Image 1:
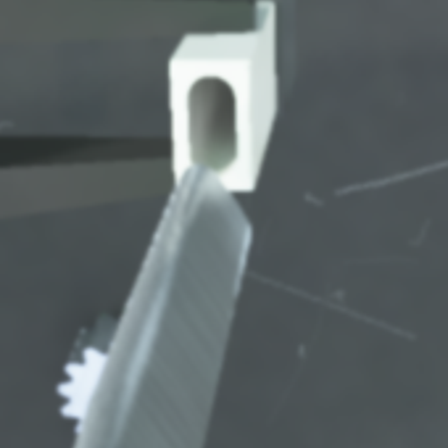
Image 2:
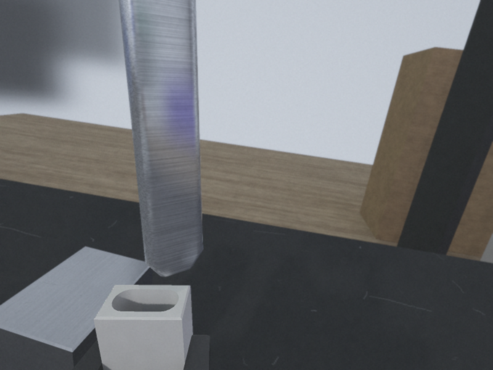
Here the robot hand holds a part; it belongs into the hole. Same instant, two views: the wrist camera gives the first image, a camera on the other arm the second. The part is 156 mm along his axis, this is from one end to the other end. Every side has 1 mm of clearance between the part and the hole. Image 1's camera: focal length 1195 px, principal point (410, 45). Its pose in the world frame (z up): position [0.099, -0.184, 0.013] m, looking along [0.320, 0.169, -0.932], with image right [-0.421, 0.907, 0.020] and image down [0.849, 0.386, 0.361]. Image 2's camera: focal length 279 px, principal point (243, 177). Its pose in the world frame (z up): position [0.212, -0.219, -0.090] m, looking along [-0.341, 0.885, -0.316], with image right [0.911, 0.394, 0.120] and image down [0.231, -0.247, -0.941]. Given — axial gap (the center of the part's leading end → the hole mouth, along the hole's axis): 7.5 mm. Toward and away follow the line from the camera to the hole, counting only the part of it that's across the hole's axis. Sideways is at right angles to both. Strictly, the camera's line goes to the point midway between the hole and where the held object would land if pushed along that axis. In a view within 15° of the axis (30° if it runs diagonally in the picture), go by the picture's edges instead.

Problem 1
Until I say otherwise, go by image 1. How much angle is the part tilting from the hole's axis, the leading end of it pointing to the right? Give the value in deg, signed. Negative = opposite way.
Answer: -0.8

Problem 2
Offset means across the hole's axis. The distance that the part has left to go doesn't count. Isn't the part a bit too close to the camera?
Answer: No

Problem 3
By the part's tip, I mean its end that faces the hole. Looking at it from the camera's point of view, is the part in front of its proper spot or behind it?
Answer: behind

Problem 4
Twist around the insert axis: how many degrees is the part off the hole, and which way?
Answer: 30.8°, counterclockwise

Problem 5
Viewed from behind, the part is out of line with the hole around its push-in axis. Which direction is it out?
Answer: Counterclockwise

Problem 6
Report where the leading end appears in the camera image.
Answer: (218, 194)

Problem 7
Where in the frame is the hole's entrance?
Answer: (212, 126)

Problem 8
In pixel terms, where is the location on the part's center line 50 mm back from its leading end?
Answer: (157, 395)

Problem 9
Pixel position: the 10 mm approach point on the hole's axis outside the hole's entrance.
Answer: (201, 151)

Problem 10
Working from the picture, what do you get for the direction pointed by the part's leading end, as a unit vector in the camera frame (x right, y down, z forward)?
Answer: [-0.04, -0.27, 0.96]

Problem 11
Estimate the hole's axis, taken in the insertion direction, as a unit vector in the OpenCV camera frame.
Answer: [-0.02, -0.27, 0.96]

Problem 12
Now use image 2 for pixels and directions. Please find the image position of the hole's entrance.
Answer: (145, 299)

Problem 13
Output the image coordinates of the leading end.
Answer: (176, 269)

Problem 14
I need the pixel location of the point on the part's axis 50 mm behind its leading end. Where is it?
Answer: (161, 32)

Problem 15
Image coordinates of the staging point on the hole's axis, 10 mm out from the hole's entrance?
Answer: (141, 264)

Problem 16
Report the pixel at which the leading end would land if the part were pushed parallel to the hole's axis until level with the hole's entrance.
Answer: (177, 295)

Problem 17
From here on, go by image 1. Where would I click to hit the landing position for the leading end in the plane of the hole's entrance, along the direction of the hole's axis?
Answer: (225, 174)

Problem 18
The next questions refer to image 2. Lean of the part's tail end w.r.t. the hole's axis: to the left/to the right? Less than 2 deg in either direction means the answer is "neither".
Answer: neither
